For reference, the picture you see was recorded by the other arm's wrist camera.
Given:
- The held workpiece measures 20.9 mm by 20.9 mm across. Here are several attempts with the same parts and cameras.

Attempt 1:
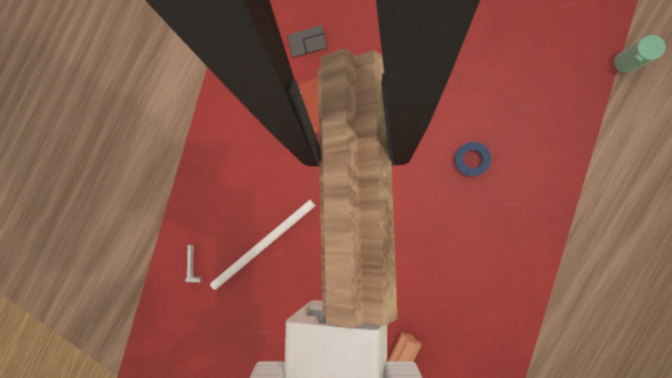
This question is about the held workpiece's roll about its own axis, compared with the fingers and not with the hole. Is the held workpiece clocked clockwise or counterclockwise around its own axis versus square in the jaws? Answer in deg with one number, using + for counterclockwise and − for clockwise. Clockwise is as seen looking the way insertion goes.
-23

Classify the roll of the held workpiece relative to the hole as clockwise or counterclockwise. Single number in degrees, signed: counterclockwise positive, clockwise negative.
-23

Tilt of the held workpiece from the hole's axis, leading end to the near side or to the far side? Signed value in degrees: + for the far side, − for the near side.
-1

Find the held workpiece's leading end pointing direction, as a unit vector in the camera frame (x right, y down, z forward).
[0.02, 1.00, -0.08]

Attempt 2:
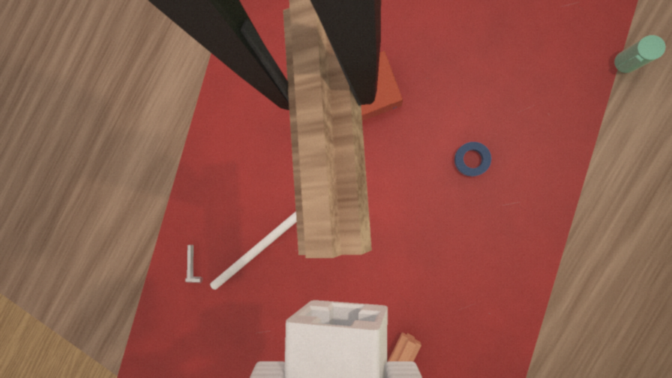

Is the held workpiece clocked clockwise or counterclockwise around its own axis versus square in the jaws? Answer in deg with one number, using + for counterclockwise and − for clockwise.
-1

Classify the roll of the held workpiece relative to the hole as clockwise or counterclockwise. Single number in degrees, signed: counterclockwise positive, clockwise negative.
-12

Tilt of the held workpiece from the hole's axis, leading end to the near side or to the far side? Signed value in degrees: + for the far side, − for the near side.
1

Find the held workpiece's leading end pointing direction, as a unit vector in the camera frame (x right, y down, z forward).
[0.07, 1.00, -0.05]

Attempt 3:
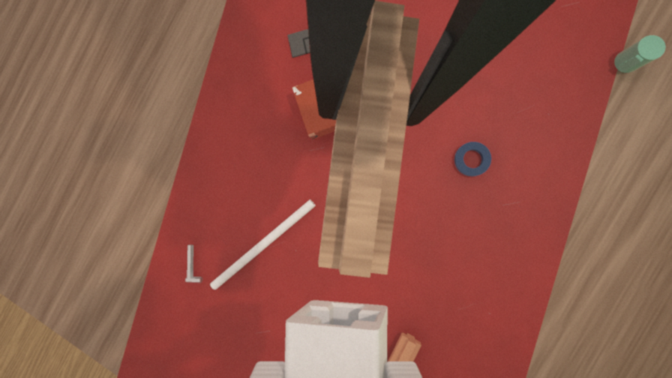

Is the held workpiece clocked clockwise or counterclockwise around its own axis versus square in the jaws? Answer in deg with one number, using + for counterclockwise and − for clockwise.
-12

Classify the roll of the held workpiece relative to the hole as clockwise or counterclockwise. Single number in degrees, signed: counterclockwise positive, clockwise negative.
17

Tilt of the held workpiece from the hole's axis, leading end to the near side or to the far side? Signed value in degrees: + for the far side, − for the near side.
4

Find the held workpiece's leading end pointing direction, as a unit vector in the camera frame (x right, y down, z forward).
[-0.13, 0.99, 0.00]

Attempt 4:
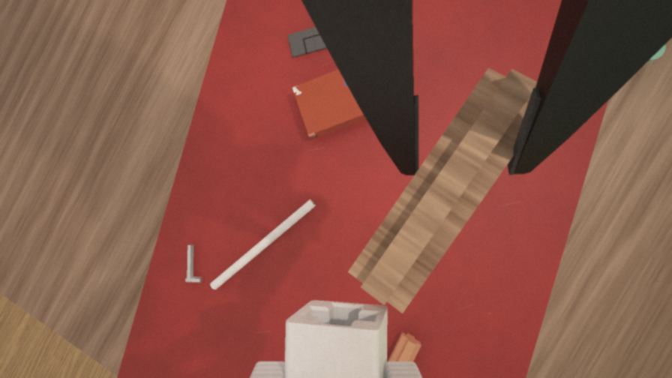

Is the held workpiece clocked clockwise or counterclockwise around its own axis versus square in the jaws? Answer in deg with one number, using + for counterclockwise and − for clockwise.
0

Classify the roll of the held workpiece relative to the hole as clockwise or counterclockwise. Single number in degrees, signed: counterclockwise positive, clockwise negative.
0

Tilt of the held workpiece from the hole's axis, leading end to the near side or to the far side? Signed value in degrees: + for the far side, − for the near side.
5

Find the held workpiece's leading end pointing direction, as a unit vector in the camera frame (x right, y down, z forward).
[-0.56, 0.83, 0.05]

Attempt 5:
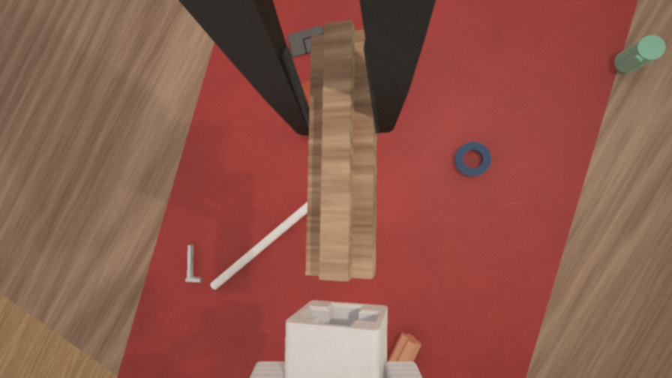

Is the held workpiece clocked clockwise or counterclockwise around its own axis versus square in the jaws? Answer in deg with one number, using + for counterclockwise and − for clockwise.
0

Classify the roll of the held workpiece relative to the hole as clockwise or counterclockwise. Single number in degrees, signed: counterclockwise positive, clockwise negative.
0

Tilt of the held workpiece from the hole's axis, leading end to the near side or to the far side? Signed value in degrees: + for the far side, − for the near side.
0

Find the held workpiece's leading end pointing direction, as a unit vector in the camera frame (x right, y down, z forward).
[-0.02, 1.00, -0.07]

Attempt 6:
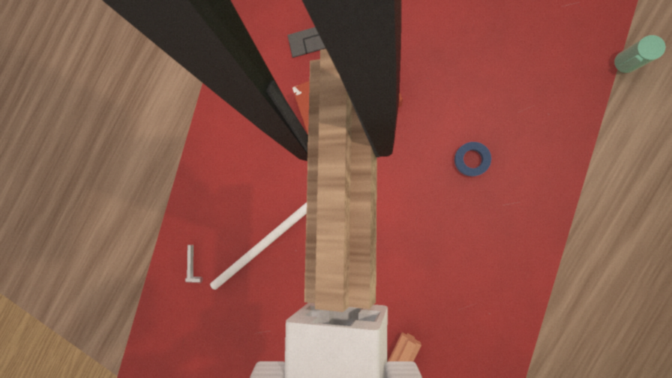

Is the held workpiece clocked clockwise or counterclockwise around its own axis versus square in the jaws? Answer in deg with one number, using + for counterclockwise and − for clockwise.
6

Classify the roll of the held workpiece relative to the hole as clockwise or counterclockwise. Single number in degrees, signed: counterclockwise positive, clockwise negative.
-6

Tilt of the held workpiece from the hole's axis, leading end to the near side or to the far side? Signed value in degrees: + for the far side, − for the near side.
0

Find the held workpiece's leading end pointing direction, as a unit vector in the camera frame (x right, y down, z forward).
[-0.02, 1.00, -0.07]

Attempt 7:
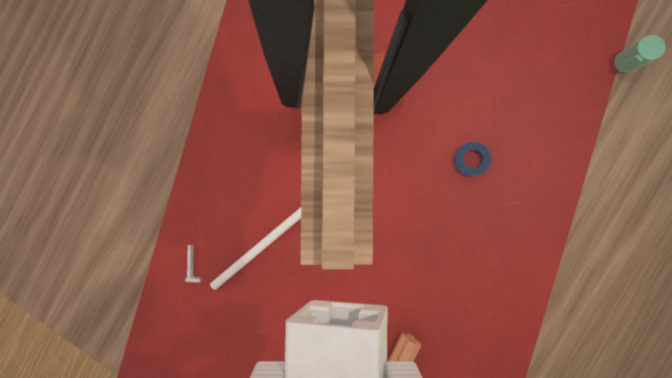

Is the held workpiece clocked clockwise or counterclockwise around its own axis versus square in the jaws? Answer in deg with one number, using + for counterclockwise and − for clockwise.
-8

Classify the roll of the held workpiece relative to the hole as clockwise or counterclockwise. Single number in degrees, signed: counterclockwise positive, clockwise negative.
17

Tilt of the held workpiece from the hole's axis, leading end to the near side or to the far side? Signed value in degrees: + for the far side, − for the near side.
4

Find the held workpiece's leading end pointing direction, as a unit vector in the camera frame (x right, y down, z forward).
[-0.01, 1.00, -0.01]

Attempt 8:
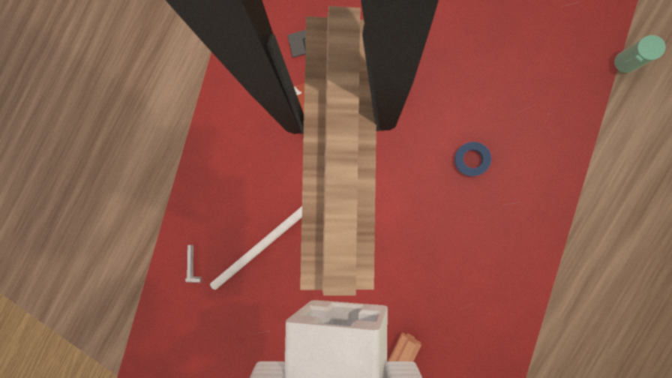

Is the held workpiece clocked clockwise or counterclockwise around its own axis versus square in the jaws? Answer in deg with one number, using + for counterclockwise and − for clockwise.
19

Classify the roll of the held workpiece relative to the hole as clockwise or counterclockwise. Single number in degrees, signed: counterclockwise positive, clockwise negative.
19

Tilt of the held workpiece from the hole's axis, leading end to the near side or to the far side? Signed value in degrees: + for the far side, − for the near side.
2

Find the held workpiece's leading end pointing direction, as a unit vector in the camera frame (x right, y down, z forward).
[-0.02, 1.00, -0.04]
